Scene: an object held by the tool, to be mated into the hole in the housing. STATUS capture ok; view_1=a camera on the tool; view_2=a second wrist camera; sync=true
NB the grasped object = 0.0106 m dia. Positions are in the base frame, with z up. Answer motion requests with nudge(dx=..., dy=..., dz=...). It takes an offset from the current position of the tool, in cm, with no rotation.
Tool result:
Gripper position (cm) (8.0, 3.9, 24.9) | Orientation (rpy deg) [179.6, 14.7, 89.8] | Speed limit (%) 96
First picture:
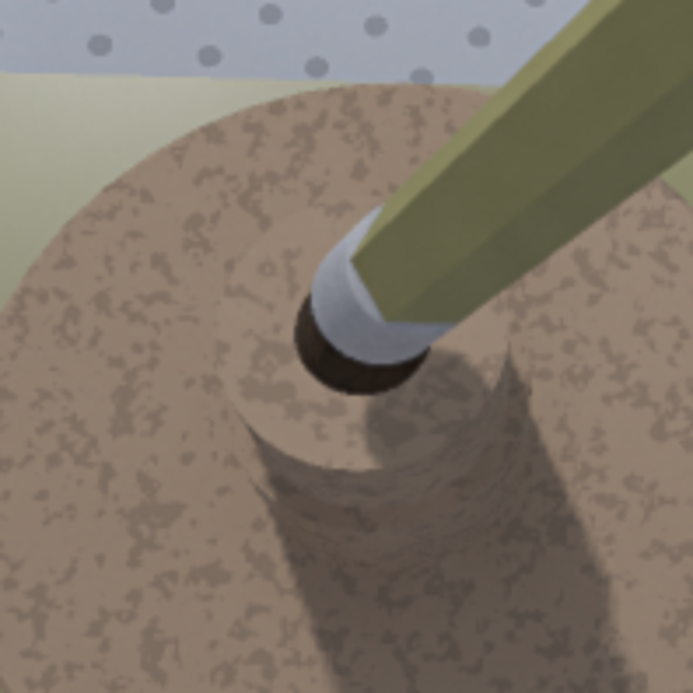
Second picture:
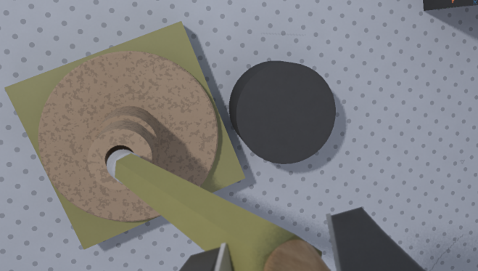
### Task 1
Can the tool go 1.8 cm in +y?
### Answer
nudge(dx=0.0, dy=1.8, dz=0.0)
